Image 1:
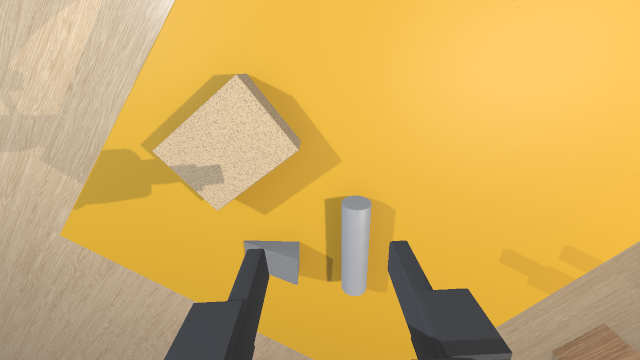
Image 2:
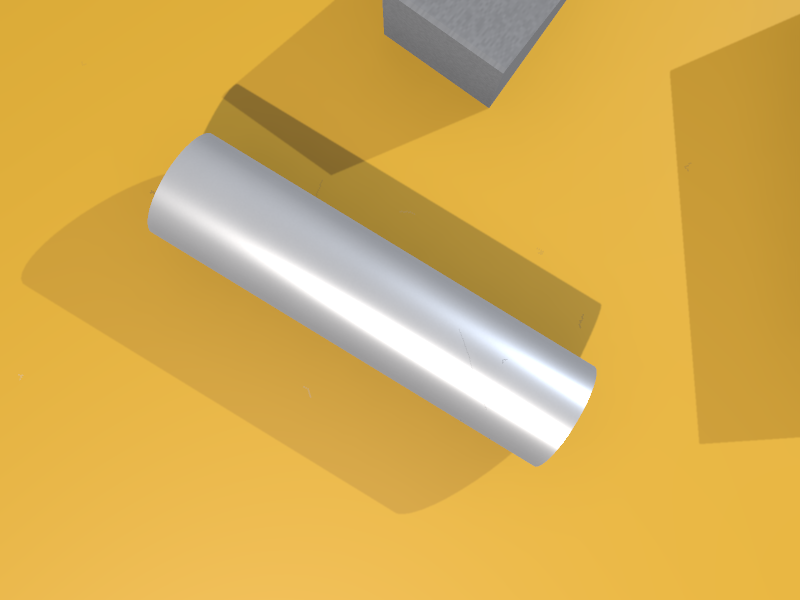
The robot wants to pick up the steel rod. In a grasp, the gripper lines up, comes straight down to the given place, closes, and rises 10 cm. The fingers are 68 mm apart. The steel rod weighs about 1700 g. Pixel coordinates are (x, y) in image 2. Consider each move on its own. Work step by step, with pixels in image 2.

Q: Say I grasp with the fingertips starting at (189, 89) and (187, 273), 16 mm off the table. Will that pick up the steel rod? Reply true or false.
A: Way in: clear.
The fingers overlap it by 26 mm from their tips.
They meet a corner or a slope.
That's too steep for friction to hold.
Answer: false

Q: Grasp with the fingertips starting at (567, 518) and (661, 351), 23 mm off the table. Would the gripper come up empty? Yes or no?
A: Way in: clear.
Between the pads: nothing. They close 7 mm to the side of it.
Answer: Yes
